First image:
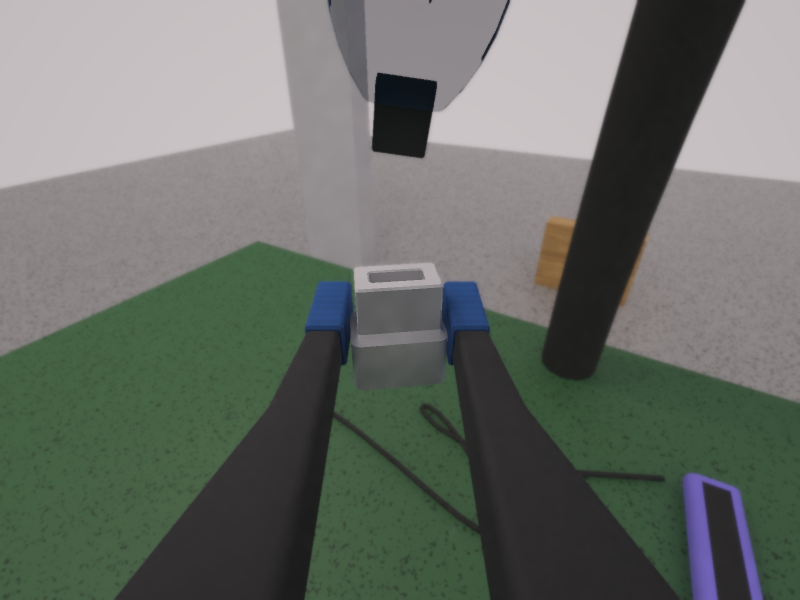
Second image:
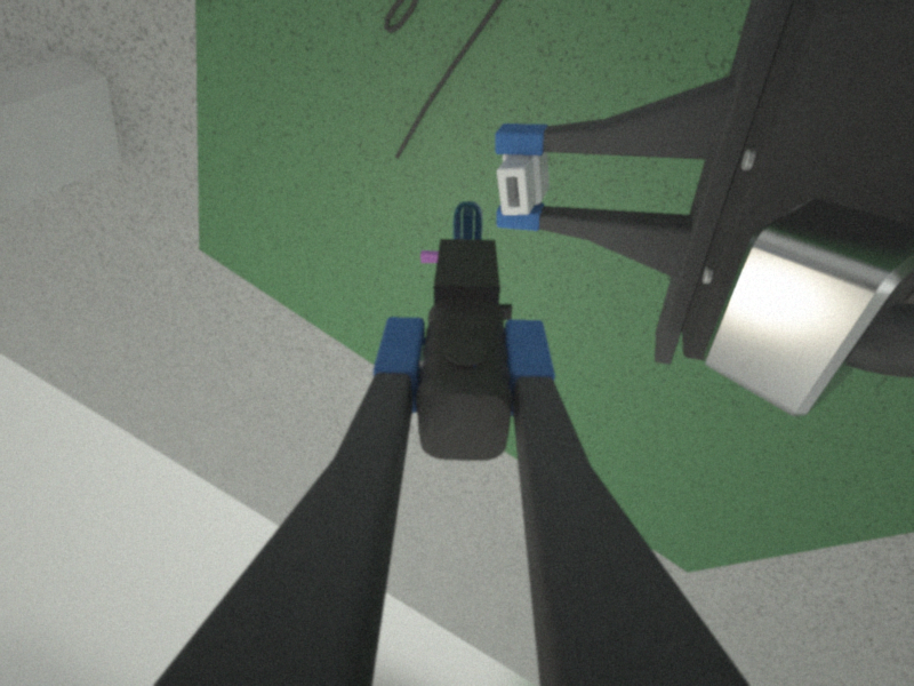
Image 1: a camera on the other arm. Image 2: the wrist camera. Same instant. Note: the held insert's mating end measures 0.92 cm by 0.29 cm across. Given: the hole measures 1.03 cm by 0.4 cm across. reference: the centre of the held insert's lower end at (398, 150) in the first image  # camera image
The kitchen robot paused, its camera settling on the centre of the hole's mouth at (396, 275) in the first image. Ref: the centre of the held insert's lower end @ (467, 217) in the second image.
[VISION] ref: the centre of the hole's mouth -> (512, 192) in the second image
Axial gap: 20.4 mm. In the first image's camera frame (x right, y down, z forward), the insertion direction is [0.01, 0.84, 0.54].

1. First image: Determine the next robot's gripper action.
Swing the held insert's tail end 6.3 degrees to the left and 21.3 degrees further from the camera, pivoting on its tip. Turn it 10.4 degrees anticlockwise, as seen from its tail end. Shift the held insert 8 mm nearer to the camera. Then push it straight in.

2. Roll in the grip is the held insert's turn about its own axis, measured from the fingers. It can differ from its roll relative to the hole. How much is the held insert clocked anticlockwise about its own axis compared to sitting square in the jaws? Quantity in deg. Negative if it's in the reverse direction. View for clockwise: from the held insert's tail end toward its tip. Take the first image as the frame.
0.0

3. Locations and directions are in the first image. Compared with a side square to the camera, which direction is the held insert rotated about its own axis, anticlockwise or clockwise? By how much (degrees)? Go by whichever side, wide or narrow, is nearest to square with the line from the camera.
clockwise, 0.8 degrees
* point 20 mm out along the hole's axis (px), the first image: (395, 163)
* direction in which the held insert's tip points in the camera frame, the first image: [-0.10, 0.59, 0.80]
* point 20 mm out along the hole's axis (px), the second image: (493, 220)
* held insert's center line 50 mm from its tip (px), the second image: (466, 301)
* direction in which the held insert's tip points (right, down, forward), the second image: [0.03, -0.59, 0.80]
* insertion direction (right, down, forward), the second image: [0.38, -0.65, 0.66]
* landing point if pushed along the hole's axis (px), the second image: (490, 189)
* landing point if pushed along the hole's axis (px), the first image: (399, 256)

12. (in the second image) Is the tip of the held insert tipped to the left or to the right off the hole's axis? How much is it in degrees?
left, 20.4 degrees

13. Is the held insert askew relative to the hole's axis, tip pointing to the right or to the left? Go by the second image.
left
